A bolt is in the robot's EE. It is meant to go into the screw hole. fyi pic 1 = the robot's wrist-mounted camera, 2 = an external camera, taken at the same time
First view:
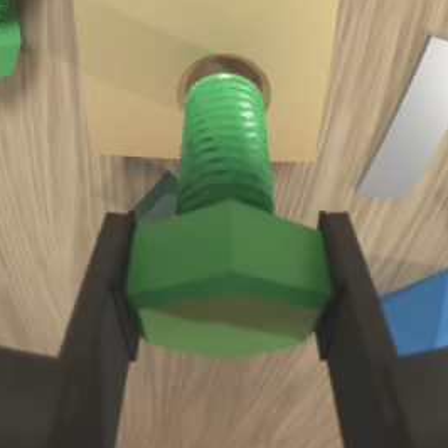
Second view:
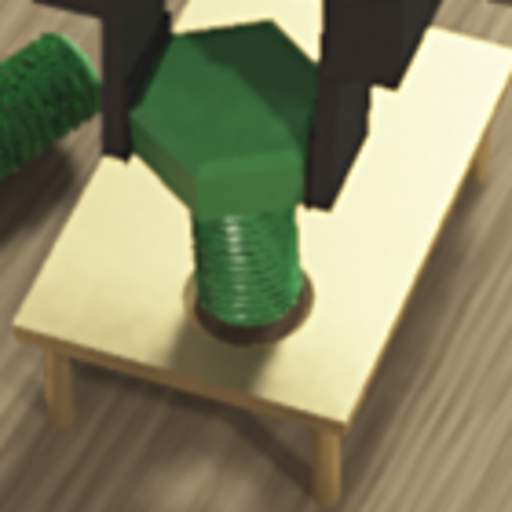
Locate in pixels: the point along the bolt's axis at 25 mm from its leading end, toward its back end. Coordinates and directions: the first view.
(225, 177)
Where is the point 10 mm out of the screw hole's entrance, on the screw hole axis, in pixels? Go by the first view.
(223, 117)
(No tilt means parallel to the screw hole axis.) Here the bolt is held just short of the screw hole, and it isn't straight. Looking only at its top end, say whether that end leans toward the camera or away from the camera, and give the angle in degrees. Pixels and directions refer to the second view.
Toward the camera, 7.4°
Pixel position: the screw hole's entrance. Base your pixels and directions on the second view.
(248, 296)
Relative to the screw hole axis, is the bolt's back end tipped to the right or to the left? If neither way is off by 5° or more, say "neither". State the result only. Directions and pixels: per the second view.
neither
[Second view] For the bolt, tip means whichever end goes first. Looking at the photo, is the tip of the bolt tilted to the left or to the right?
To the right.
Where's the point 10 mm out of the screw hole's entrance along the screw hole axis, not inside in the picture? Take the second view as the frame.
(248, 260)
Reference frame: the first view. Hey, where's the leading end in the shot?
(224, 102)
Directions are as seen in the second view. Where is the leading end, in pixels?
(249, 283)
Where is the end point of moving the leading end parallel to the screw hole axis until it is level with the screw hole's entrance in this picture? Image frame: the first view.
(224, 96)
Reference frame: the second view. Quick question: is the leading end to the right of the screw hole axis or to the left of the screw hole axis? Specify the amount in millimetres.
right, 0.1 mm
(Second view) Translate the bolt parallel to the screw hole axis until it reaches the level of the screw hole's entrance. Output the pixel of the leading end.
(249, 295)
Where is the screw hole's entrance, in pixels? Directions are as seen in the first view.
(223, 96)
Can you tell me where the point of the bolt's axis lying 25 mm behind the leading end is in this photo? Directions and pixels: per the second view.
(242, 207)
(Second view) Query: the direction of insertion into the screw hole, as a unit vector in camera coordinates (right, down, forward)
[-0.04, 0.59, 0.81]
